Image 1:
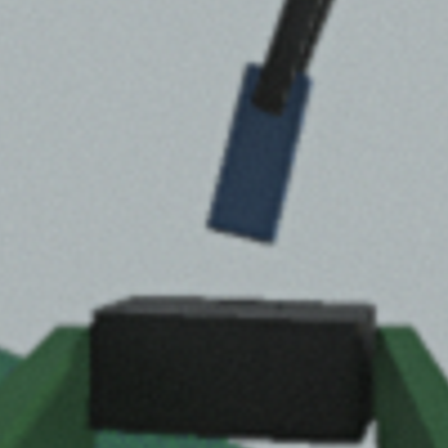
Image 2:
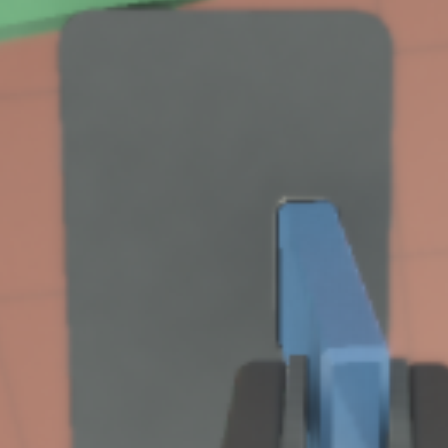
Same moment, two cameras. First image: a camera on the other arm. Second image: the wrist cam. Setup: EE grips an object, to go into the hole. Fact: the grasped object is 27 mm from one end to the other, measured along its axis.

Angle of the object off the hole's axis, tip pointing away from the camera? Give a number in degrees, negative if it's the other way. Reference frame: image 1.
-4.1
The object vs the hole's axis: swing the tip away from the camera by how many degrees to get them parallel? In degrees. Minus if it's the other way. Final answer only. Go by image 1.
4.1
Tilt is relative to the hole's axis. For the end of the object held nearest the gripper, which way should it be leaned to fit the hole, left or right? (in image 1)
left
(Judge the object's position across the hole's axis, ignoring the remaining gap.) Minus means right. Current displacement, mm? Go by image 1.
2 mm
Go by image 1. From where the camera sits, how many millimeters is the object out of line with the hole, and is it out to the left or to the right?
2 mm, to the left
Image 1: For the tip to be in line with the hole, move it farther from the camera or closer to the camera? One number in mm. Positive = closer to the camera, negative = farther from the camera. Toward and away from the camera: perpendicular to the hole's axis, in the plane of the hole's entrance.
0
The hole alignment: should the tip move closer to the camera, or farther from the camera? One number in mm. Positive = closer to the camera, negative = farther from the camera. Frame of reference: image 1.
0
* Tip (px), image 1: [239, 237]
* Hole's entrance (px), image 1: [249, 302]
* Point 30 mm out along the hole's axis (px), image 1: [253, 105]
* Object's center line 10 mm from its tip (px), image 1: [255, 174]
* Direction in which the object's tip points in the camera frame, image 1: [-0.23, 0.95, -0.22]
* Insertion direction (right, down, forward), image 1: [-0.02, 0.99, -0.16]
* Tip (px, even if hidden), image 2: [306, 275]
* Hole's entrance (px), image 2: [306, 278]
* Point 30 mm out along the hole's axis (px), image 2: [302, 355]
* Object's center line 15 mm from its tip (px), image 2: [331, 358]
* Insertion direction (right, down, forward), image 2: [0.01, -0.25, 0.97]
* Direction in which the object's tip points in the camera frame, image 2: [-0.10, -0.44, 0.89]
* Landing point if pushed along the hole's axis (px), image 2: [308, 256]
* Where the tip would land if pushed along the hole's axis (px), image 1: [238, 302]
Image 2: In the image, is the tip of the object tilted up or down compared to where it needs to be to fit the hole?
up
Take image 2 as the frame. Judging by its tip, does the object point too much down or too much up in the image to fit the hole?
up
